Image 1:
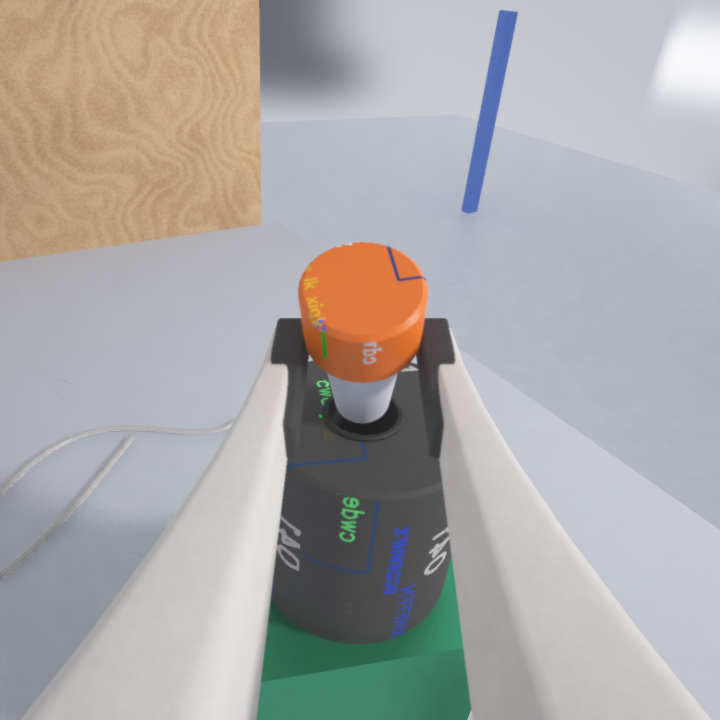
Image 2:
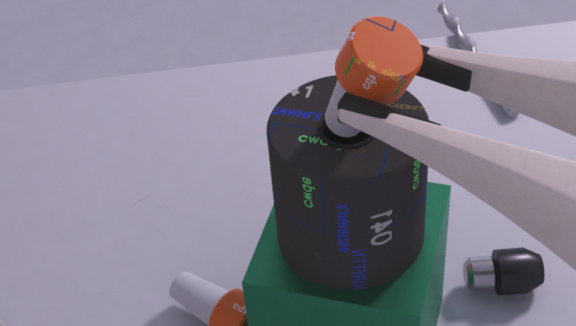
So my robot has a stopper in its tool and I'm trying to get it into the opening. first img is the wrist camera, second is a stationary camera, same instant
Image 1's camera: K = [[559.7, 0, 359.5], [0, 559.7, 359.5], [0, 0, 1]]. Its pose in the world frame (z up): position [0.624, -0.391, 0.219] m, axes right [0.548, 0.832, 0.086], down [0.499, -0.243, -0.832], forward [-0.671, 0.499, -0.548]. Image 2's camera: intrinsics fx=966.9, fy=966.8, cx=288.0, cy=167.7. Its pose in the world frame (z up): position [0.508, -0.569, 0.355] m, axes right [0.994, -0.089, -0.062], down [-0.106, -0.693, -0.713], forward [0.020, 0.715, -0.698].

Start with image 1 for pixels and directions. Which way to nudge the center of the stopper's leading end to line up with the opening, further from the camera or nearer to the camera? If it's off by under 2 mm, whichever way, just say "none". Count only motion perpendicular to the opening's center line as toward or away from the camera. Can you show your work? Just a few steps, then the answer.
Image 1: tip at (362, 398), opening at (363, 411)
Image 2: tip at (343, 120), opening at (347, 126)
Let g be the gap along the axis, d the offset away from image 1's camera, and s the offset to the right in image 1
s ≈ -0.6 mm
In image 1 it looks 3.0 mm out along the axis: 0.78 g + 0.62 d = 3.0
In image 2 it looks -1.3 mm across the axis (right is positive): -0.86 d + 0.51 s = -1.3
Solving: g = 2.9 mm, d = 1.2 mm
=> none
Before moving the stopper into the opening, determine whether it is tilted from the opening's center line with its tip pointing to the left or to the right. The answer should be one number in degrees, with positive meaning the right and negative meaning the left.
+3
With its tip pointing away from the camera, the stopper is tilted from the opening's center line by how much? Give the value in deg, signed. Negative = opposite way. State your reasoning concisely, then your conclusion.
If it were straight, the stopper would be seen about 53° from end-on
It's seen about 29° from end-on
Its top leans 53 - 29 = 24° nearer to the camera, so its tip points further from the camera
=> +24
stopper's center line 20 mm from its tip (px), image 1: (362, 354)
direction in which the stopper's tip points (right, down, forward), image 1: [0.00, 0.54, 0.84]
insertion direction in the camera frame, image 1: [-0.09, 0.83, 0.55]
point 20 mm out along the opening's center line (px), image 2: (346, 81)
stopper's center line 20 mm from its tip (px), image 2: (362, 87)
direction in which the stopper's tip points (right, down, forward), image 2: [-0.26, 0.48, 0.84]
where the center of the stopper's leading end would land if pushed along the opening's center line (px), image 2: (343, 126)
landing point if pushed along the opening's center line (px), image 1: (361, 408)
